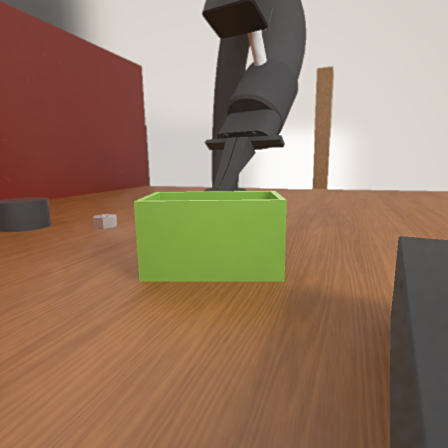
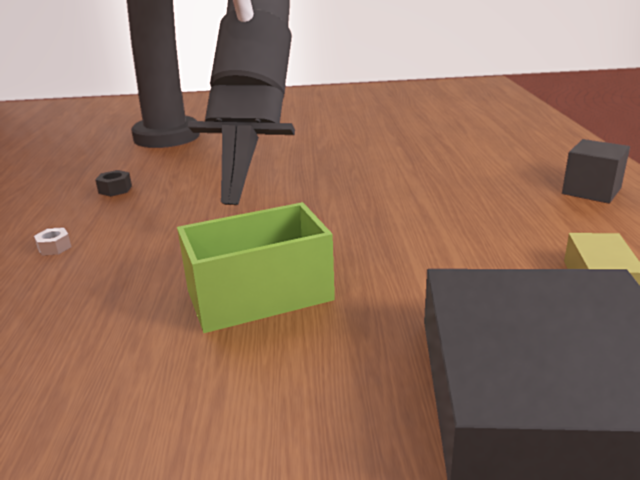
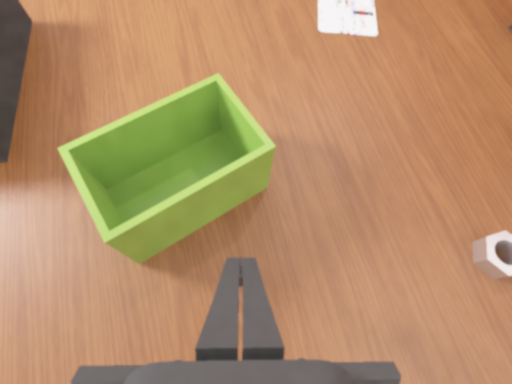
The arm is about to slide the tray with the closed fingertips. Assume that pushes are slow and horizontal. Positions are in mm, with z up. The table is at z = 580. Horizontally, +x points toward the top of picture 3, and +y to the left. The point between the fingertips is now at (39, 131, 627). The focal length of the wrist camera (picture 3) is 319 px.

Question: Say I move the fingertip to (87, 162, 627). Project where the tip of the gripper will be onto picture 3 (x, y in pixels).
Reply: (186, 172)

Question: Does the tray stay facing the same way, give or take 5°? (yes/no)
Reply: yes

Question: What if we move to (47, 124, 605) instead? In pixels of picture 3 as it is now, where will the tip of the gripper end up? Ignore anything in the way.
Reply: (254, 253)

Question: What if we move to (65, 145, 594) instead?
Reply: (220, 227)

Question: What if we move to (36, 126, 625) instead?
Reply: (250, 266)
